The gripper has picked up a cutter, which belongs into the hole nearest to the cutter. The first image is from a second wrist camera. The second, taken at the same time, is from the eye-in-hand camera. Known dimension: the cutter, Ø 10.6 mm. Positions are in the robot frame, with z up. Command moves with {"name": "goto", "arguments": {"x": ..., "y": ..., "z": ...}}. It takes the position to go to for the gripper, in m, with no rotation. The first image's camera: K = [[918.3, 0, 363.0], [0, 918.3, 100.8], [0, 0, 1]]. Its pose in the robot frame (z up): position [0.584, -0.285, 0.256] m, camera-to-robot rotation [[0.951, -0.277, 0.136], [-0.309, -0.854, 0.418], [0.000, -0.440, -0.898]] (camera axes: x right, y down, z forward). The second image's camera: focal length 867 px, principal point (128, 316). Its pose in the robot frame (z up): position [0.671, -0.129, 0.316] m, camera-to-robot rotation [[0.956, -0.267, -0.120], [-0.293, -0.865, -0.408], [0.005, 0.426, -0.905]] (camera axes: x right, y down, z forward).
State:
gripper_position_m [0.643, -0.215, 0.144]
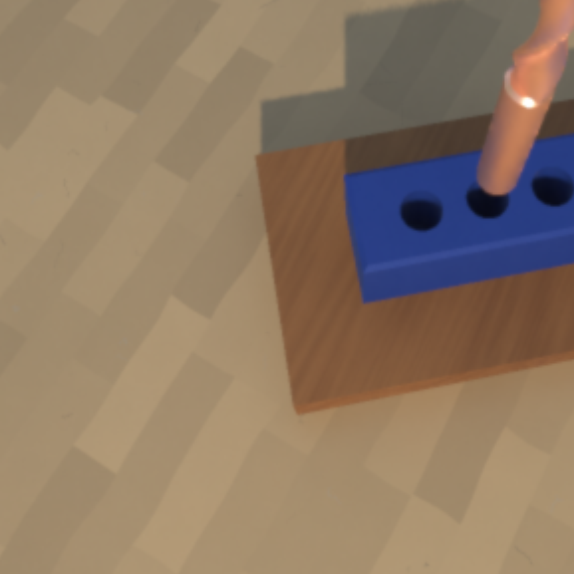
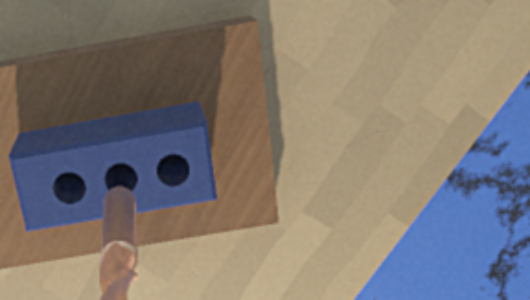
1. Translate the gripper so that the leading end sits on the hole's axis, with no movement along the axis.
{"name": "goto", "arguments": {"x": 0.644, "y": -0.214, "z": 0.144}}

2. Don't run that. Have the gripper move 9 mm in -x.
{"name": "goto", "arguments": {"x": 0.634, "y": -0.215, "z": 0.144}}
